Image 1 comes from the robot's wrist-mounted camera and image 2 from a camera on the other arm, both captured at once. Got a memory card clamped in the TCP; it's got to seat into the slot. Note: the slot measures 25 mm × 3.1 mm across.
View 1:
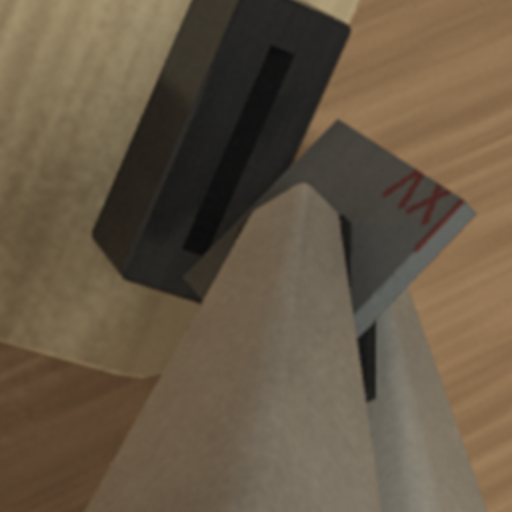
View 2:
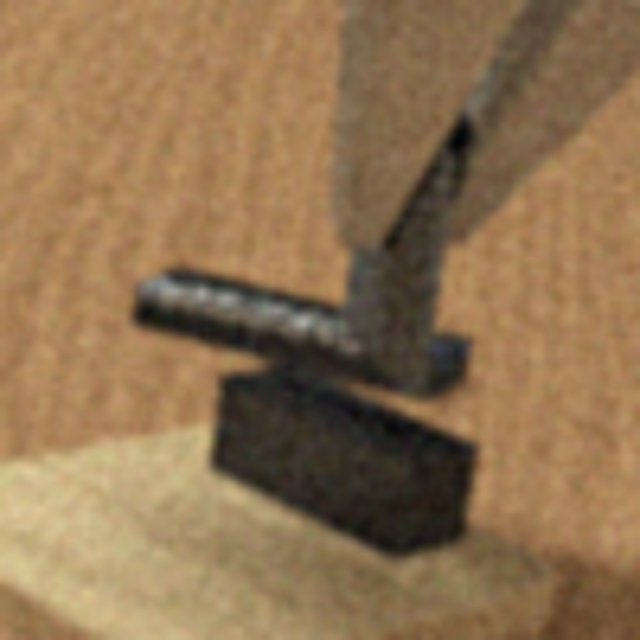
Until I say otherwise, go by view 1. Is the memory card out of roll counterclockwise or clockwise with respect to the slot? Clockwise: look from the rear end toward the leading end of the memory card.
Clockwise
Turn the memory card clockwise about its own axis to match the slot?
No
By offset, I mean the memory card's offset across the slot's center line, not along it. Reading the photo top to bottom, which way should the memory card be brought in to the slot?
Toward the top
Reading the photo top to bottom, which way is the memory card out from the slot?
Toward the bottom
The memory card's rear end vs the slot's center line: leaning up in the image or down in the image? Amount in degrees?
Up, 1 degree
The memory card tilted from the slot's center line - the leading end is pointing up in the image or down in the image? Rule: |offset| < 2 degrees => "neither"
neither
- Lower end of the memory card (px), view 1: (266, 203)
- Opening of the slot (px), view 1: (237, 152)
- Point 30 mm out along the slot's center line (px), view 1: (340, 238)
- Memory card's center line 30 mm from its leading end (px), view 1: (372, 294)
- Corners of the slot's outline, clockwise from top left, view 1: (271, 44), (295, 54), (205, 257), (181, 249)
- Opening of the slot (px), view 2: (345, 408)
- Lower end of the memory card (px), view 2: (382, 364)
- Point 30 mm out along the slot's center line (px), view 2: (375, 192)
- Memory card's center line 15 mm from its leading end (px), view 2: (395, 256)
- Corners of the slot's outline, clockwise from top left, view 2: (271, 381), (288, 378), (422, 437), (405, 440)
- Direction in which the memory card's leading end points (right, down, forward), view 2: [-0.03, 0.94, 0.35]
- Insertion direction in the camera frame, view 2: [-0.05, 0.94, 0.34]
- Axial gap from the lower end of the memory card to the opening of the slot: 6.9 mm
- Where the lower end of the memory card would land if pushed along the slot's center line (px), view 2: (375, 413)
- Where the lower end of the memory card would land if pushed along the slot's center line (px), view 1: (245, 184)
